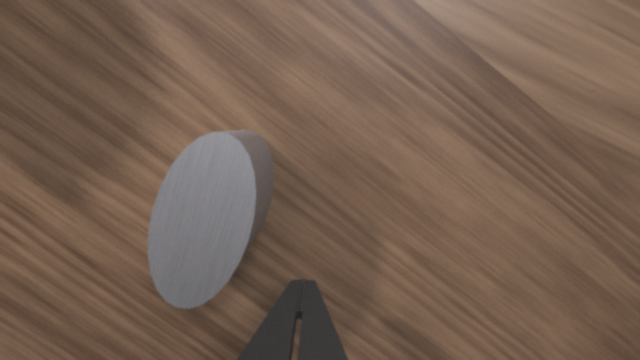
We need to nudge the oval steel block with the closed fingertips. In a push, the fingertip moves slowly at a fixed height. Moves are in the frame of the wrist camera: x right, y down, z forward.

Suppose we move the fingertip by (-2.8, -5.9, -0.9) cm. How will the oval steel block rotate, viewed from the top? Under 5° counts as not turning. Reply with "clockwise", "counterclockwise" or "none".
counterclockwise

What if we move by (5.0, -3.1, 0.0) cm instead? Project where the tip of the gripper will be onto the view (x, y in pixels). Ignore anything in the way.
(425, 206)

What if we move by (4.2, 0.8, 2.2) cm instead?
(393, 284)

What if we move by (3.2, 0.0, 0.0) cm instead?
(382, 283)

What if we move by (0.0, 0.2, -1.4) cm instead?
(301, 302)

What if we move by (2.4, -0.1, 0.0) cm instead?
(362, 281)
